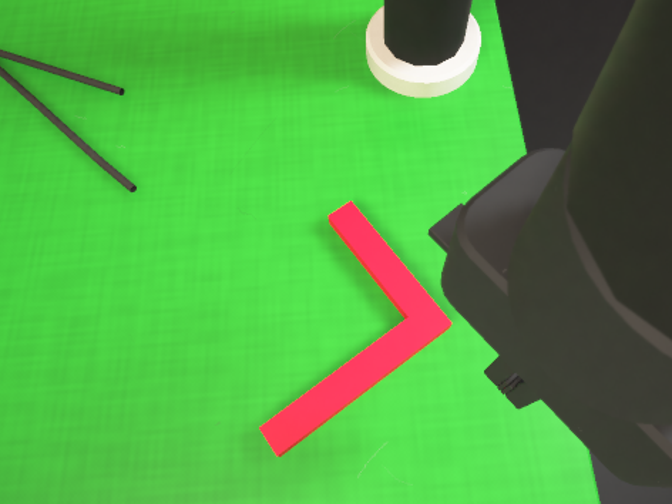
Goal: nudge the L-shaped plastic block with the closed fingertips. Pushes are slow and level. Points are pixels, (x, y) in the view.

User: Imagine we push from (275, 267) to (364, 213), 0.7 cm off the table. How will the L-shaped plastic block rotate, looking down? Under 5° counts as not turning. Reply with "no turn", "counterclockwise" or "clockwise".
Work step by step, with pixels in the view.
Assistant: In the view, it goes mostly right.
The center of mass is at (367, 326).
The push's line passes above the center of mass.
Pushing right, above the center of mass, turns it clockwise.
Answer: clockwise
